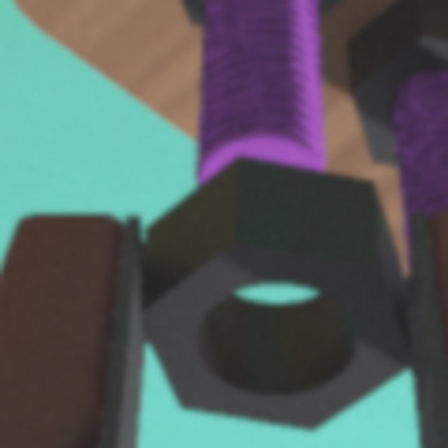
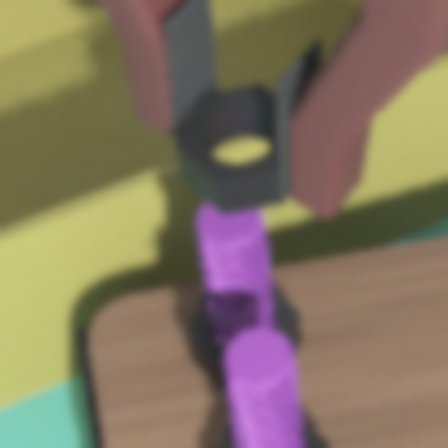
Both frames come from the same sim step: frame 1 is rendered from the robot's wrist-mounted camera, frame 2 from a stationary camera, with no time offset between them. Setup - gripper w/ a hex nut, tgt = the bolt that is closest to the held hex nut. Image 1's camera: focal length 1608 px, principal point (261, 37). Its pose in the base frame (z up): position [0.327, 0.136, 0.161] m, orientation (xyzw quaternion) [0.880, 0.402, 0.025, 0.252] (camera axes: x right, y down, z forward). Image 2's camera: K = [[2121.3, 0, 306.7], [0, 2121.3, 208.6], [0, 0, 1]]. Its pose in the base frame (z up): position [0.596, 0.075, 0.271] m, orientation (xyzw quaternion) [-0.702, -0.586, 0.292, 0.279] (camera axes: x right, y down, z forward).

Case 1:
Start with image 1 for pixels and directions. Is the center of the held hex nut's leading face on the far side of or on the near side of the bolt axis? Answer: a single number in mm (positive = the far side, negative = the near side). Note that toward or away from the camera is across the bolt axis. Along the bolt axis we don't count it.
-3.1
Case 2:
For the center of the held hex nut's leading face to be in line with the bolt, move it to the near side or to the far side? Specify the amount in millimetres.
far side, 3.1 mm
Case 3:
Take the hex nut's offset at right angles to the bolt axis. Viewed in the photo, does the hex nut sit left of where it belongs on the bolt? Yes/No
No
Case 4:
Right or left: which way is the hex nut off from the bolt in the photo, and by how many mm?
Right, 1.2 mm
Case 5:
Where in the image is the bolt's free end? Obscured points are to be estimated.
(260, 184)
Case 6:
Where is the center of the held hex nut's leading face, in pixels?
(276, 248)
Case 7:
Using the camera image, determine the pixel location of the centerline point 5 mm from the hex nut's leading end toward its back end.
(276, 302)
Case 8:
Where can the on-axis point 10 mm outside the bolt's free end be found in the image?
(260, 280)
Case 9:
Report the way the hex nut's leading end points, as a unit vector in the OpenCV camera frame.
[0.01, -0.60, 0.80]
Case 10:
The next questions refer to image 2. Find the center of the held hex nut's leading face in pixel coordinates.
(243, 167)
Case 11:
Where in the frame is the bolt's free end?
(229, 217)
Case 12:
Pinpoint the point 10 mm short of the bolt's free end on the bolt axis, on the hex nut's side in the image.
(224, 178)
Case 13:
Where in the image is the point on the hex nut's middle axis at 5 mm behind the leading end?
(241, 146)
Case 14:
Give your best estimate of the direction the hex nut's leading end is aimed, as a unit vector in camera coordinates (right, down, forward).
[0.05, 0.58, 0.82]
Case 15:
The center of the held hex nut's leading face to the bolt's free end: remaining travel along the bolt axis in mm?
10.0 mm
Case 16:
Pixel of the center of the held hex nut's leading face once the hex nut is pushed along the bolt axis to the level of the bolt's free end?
(248, 207)
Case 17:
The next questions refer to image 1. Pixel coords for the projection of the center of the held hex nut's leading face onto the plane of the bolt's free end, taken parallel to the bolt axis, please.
(275, 153)
